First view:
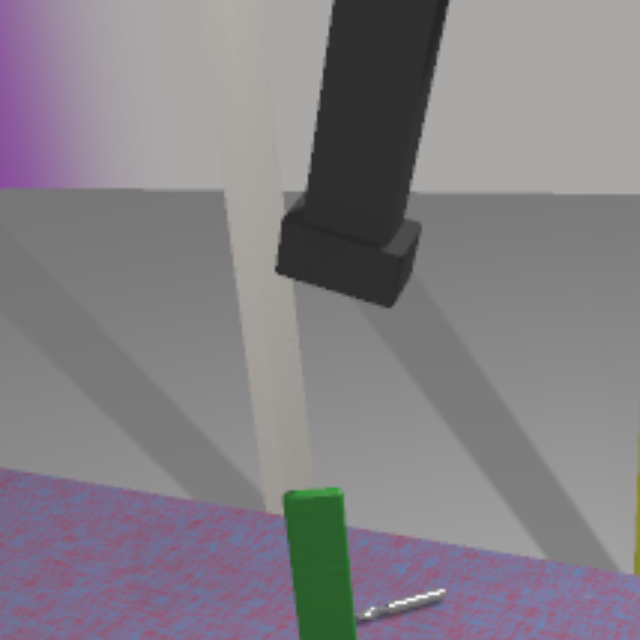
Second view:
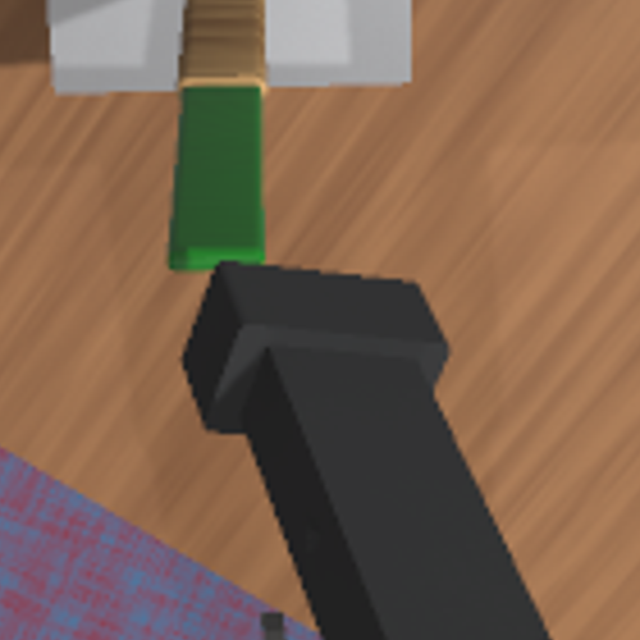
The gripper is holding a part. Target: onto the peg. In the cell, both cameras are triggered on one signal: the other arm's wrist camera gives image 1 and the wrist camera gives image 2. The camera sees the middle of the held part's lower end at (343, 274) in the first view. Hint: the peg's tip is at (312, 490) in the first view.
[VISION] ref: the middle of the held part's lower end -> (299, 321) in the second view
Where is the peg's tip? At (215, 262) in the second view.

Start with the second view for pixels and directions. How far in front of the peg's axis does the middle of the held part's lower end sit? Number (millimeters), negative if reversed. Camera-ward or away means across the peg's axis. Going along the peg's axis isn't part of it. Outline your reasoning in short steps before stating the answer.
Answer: The second view: leading end at (299, 321), peg at (215, 262)
The first view: leading end at (343, 274), peg at (312, 490)
Let g be the gap along the axis, d the offset away from the second view's camera, and s the offset to the right in the second view
s ≈ 7.5 mm
In the second view it looks 4.7 mm out along the axis: 0.38 g + 0.92 d - 0.04 s = 4.7
In the first view it looks 31.3 mm out along the axis: 0.9 g - 0.43 d - 0.04 s = 31.3
Solving: g = 31.5 mm, d = -7.6 mm
=> +7.6
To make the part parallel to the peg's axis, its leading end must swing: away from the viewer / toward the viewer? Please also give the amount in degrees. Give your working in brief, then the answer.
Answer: Leading end at (299, 321)
30 mm back along its center line: (407, 574)
If it were straight, that would be at (309, 494)
The difference has a component of 94.2 px away from the viewer
At about 12.3 px/mm, that's 94.2 / 12.3 = 7.7 mm
Its rear end leans asin(7.7 / 30) = 15° that way, so its leading end points toward the viewer
=> 15° away
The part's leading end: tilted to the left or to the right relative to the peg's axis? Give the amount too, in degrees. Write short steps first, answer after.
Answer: Leading end at (299, 321)
30 mm back along its center line: (407, 574)
If it were straight, that would be at (309, 494)
The difference has a component of 101.0 px to the right
At about 14.04 px/mm, that's 101.0 / 14.04 = 7.2 mm
Its rear end leans asin(7.2 / 30) = 14° that way, so its leading end points to the left
=> 14° left
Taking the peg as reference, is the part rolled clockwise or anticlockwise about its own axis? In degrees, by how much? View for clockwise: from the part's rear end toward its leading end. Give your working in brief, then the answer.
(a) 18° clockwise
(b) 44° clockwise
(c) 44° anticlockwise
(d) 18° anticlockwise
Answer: Across its leading end, its midline runs from (196, 311) to (399, 331)
Matched to the peg, that would run from (191, 338) to (405, 304)
So it's rolled about 18° clockwise
=> a
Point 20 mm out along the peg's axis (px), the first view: (298, 369)
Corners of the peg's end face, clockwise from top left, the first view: (285, 491), (338, 487), (338, 490), (285, 494)
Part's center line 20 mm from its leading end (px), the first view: (366, 147)
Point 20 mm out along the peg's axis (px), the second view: (212, 347)
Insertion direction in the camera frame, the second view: [-0.02, -0.40, 0.92]
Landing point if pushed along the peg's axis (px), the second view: (292, 188)
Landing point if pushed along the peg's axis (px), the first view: (360, 467)
